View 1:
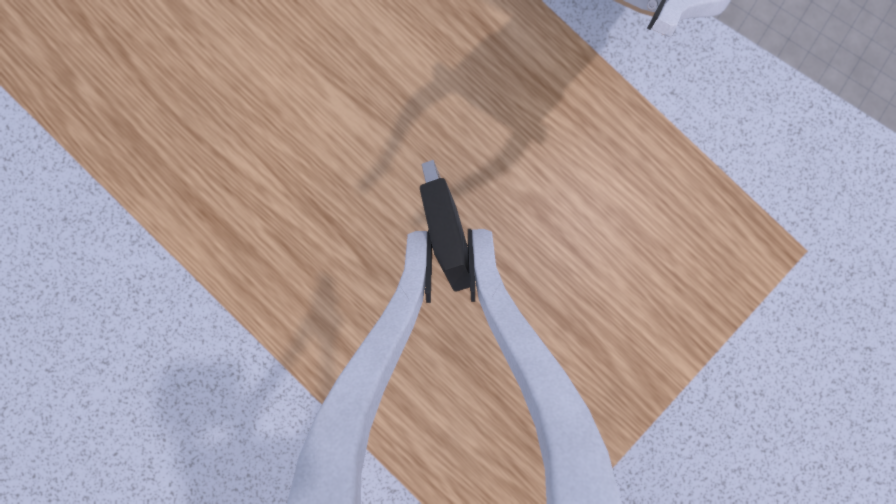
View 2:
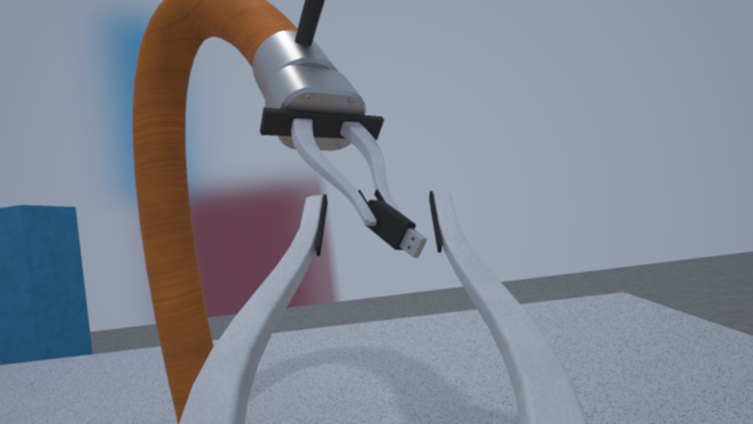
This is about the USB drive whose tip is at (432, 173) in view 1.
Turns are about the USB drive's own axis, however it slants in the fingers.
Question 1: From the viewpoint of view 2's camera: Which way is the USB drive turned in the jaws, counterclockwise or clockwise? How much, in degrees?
14 degrees clockwise
